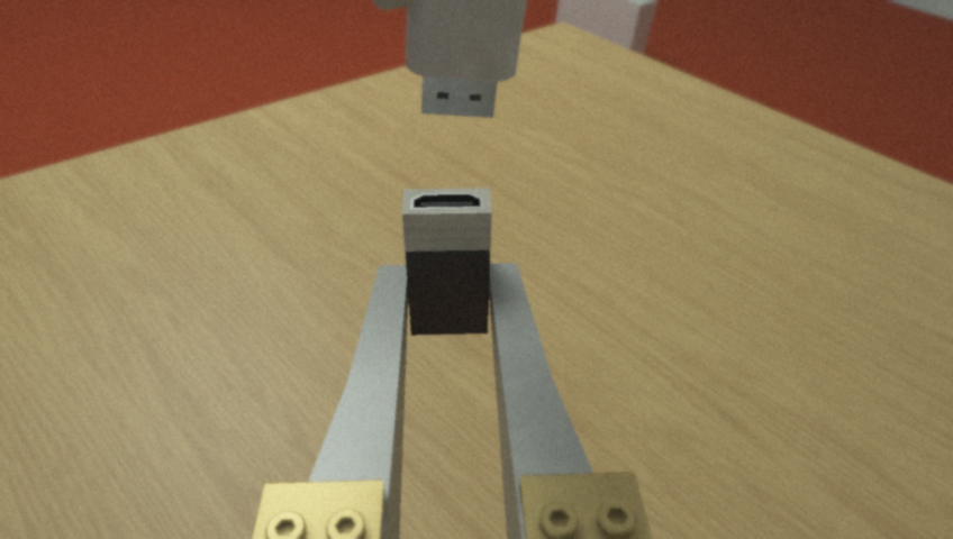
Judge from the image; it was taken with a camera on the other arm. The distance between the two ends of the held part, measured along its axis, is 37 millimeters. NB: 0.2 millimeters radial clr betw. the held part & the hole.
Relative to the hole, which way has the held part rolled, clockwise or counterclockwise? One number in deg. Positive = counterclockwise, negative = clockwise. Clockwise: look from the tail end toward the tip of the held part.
1

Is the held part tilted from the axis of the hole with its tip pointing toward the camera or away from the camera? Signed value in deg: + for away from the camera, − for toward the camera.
2

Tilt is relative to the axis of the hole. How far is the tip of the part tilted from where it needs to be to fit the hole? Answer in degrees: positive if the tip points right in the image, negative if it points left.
-5°

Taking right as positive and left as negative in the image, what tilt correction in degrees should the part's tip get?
5°

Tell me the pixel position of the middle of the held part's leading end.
(456, 111)

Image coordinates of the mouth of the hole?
(446, 200)

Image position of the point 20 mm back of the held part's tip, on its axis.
(465, 9)

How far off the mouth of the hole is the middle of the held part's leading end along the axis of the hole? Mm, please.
21.2 mm

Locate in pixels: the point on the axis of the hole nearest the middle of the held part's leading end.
(445, 111)
